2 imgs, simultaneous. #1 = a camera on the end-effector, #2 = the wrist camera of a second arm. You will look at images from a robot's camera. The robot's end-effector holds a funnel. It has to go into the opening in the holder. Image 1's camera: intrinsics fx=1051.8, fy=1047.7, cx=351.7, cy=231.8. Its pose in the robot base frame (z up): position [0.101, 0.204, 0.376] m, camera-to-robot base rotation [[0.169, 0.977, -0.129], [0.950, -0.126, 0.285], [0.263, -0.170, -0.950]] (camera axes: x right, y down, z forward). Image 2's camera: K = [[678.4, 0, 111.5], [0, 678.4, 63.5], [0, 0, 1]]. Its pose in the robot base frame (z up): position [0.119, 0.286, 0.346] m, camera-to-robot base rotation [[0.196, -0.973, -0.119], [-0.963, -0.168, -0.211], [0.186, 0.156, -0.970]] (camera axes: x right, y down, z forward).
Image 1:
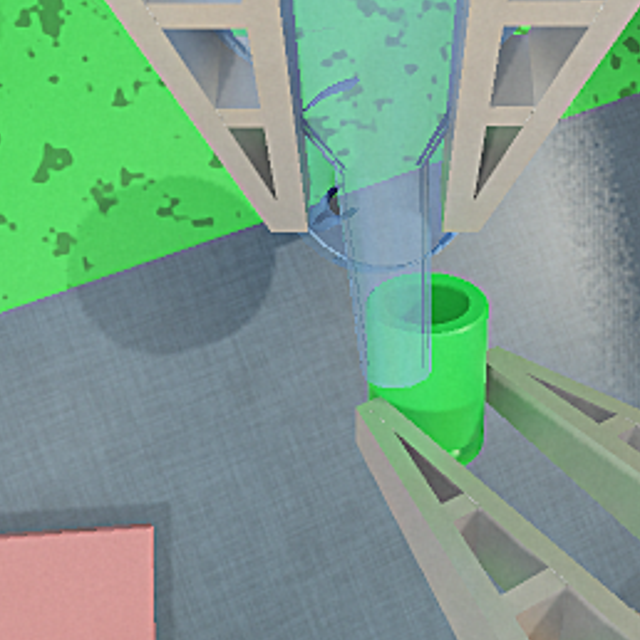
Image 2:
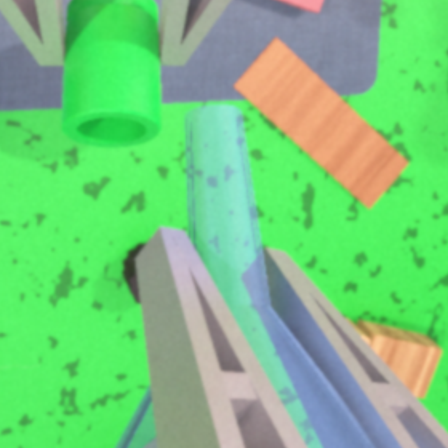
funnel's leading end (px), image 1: [396, 368]
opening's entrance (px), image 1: [426, 301]
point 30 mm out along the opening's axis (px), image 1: [428, 111]
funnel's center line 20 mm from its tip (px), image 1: [386, 229]
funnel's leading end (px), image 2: [212, 114]
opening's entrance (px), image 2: [111, 130]
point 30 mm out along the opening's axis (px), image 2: [110, 305]
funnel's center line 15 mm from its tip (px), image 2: [221, 208]
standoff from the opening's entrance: 0.31 cm
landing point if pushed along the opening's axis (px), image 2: [211, 97]
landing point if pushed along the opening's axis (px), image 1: [396, 387]

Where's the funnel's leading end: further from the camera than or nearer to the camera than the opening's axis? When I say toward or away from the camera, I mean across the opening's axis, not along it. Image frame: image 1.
nearer

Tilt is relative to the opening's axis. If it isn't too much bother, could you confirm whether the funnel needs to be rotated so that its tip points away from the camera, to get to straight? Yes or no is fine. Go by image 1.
Yes

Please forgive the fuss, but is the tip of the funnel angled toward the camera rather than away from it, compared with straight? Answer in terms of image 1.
Yes

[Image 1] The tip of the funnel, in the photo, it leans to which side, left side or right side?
right
